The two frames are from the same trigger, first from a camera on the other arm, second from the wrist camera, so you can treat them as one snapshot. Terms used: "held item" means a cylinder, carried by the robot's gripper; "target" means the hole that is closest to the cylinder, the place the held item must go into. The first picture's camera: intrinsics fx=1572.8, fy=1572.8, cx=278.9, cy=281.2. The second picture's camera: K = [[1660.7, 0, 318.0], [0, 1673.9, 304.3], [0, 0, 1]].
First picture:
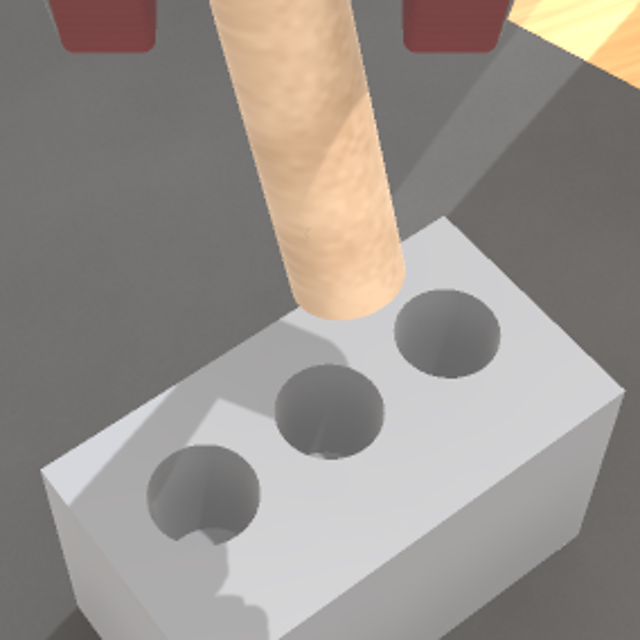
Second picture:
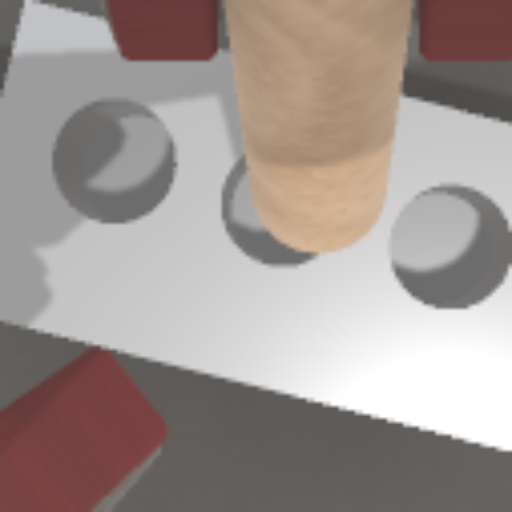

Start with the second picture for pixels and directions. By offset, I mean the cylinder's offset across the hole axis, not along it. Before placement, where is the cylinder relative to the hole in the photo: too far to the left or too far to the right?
It's too far to the right.

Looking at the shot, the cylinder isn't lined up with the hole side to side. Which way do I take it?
Left

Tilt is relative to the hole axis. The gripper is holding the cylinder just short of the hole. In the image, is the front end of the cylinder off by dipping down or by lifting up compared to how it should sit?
down

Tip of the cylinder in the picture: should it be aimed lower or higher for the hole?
higher

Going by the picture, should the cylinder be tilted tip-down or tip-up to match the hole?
tip-up

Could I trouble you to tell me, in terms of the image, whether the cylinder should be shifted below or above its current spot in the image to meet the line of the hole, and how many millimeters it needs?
Below, 1.1 mm

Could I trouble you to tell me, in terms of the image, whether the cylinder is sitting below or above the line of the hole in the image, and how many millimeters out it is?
Above, 1.1 mm
